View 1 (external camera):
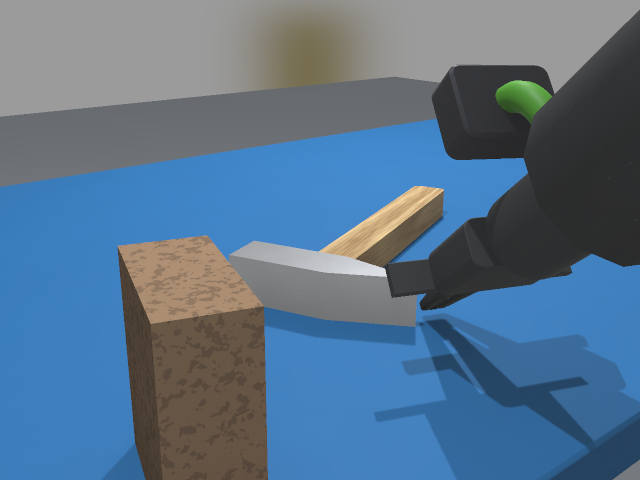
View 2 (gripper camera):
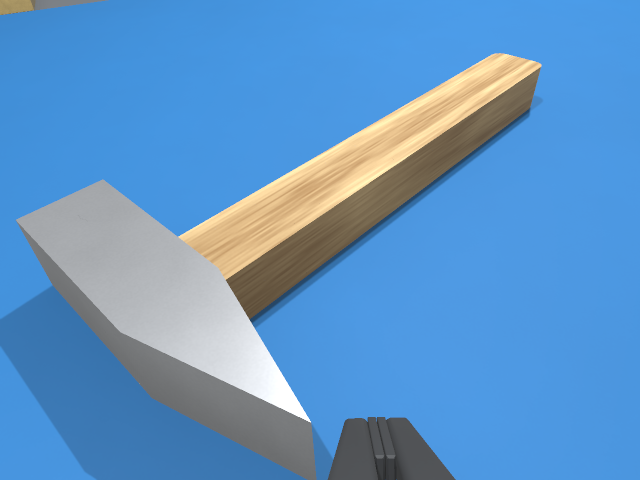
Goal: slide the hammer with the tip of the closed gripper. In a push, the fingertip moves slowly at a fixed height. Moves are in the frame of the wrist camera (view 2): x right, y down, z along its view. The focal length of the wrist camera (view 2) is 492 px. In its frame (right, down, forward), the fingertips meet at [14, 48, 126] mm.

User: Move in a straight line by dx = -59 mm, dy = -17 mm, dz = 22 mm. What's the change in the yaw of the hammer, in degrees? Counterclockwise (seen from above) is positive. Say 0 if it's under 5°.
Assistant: -34

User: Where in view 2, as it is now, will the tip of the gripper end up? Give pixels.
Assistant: [171, 343]

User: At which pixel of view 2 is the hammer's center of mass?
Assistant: [184, 279]

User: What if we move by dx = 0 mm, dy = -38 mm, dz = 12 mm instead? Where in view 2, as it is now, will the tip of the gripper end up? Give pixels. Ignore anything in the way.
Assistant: [371, 275]
